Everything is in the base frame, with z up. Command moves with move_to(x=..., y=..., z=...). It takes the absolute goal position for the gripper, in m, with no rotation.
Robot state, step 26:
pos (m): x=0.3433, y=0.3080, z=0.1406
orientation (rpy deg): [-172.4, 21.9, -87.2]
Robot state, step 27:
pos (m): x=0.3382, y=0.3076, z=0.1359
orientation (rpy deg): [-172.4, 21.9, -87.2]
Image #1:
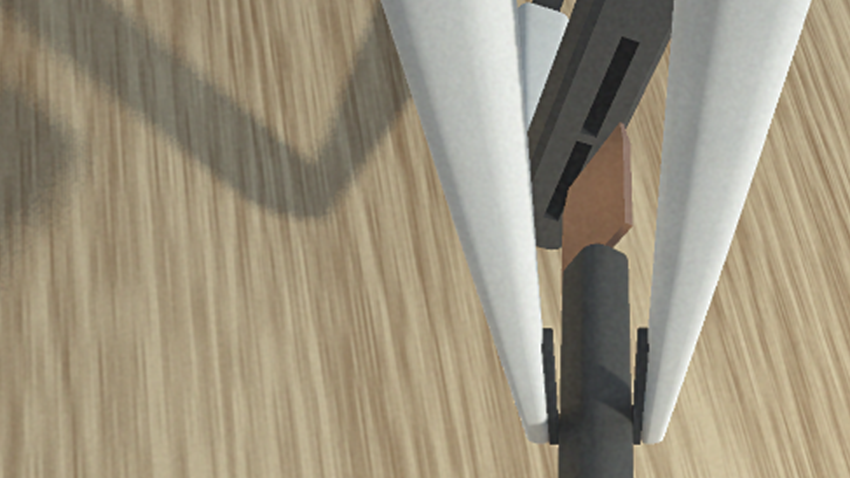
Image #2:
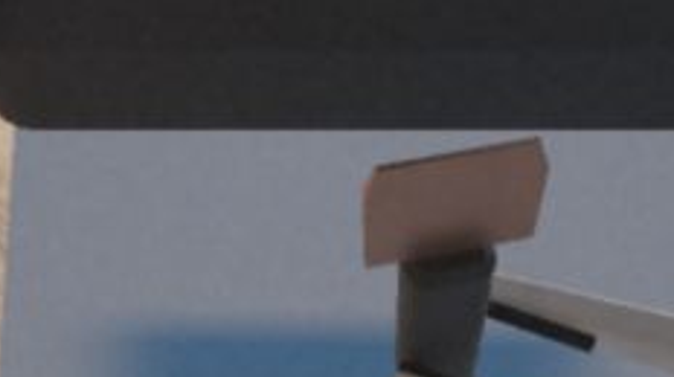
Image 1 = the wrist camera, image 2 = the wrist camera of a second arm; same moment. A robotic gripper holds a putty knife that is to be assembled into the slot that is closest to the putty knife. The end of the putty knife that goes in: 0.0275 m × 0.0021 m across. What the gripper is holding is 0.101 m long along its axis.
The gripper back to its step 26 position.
move_to(x=0.3433, y=0.3080, z=0.1406)
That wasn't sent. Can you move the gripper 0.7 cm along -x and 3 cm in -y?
move_to(x=0.3312, y=0.2776, z=0.1359)
